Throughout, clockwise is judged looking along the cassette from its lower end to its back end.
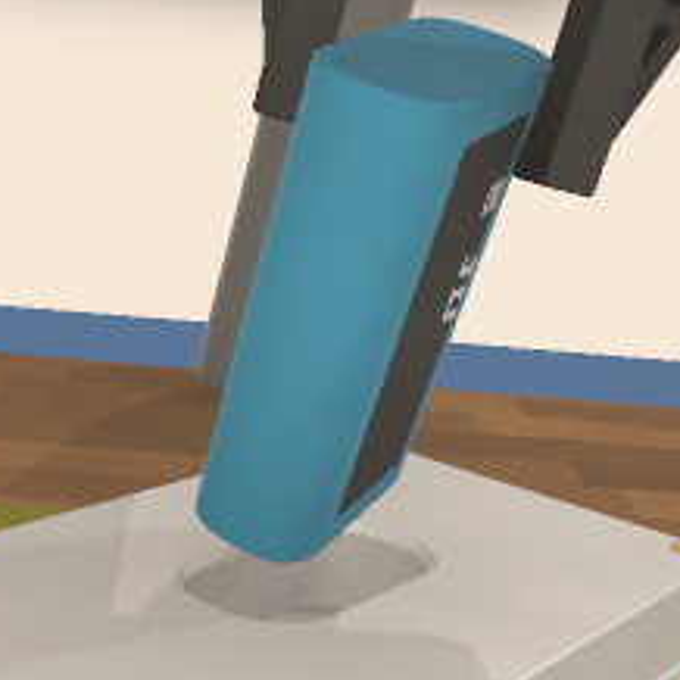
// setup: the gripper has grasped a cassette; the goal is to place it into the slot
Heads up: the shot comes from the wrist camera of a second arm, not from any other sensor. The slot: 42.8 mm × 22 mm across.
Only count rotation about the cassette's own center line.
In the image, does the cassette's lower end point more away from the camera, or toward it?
Away
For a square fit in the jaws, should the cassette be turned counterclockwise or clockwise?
Clockwise
